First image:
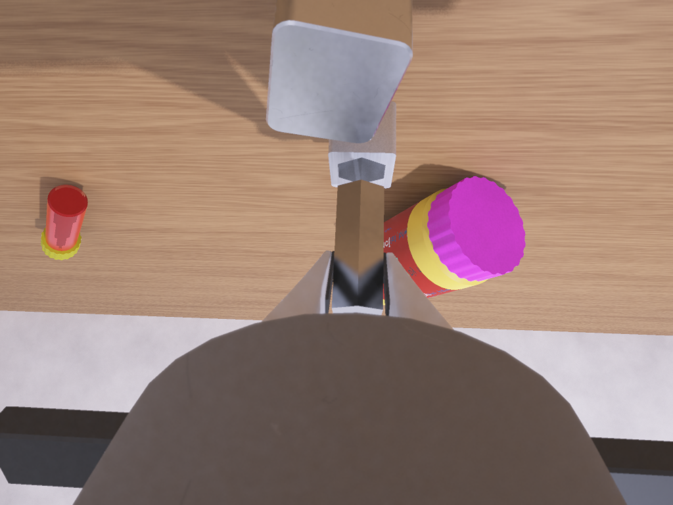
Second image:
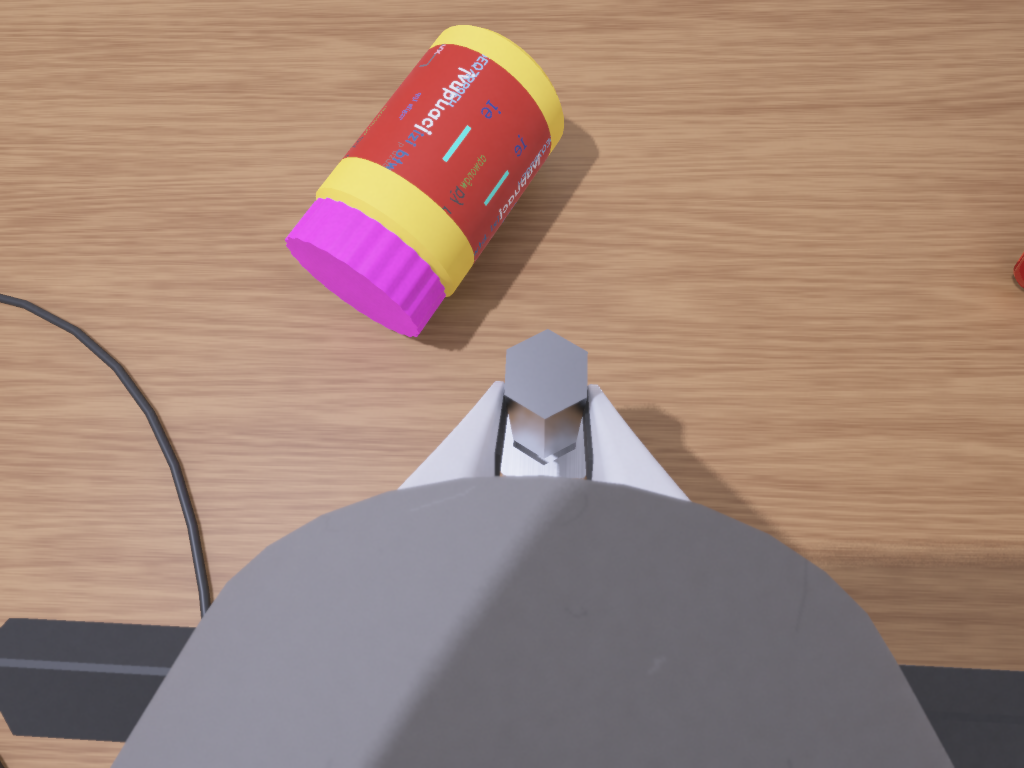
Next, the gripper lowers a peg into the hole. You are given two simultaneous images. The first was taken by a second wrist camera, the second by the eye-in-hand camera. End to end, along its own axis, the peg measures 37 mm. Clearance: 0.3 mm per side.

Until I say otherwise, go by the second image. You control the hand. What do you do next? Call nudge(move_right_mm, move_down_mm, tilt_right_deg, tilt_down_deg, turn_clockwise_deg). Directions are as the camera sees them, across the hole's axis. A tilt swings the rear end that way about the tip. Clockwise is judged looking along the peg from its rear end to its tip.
nudge(0.0, 0.0, 0, 0, 0)
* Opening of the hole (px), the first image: (361, 171)
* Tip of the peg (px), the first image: (360, 191)
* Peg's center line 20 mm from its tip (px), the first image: (358, 253)
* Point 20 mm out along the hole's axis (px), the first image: (359, 231)
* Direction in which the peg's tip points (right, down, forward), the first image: [0.04, -0.95, 0.32]
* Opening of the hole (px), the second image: (544, 429)
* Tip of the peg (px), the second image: (545, 423)
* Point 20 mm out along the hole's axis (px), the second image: (545, 408)
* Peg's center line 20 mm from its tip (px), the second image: (545, 399)
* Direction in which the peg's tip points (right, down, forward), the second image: [0.04, 0.29, 0.96]
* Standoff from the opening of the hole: 0.007 m
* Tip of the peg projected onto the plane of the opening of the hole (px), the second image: (544, 430)
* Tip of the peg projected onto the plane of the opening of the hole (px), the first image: (361, 171)
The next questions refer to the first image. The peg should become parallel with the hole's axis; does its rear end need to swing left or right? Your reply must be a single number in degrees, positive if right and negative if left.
0
